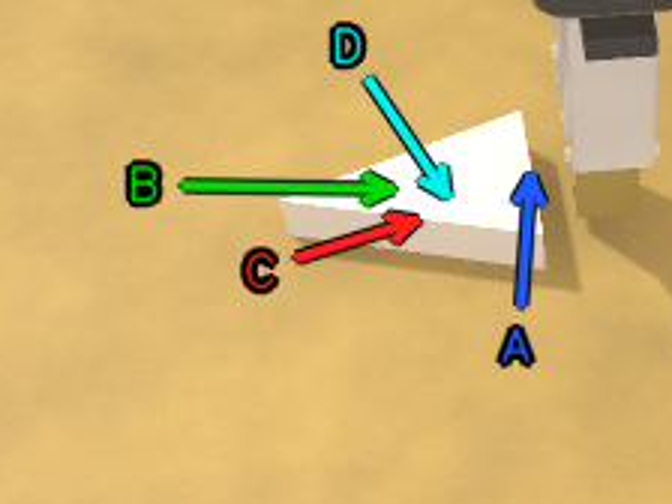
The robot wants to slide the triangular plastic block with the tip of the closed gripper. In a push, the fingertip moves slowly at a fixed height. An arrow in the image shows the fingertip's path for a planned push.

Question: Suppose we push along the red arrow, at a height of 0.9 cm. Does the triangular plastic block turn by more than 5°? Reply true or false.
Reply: true
